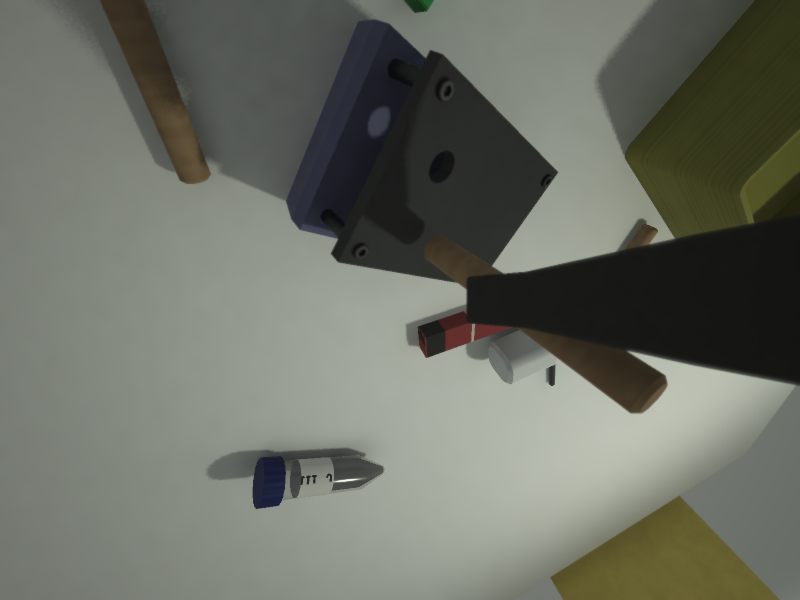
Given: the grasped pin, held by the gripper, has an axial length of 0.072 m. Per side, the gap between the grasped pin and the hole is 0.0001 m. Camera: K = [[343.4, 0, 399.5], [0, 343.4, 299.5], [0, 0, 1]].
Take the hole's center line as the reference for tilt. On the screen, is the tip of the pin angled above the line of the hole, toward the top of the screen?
No

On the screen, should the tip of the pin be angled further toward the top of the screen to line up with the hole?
Yes

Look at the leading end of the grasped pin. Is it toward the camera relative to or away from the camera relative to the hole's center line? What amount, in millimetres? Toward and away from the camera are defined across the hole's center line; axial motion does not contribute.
11.4 mm away

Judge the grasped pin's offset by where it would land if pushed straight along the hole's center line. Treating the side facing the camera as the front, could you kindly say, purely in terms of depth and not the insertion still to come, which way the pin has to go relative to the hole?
Toward the front
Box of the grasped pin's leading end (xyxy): [425, 236, 443, 257]
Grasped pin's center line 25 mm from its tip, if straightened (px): (487, 291)
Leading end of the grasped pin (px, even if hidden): (434, 247)
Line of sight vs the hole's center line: 48°
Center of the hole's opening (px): (442, 167)

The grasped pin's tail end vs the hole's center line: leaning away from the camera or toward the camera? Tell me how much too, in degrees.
9° toward
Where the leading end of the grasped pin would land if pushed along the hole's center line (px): (421, 236)
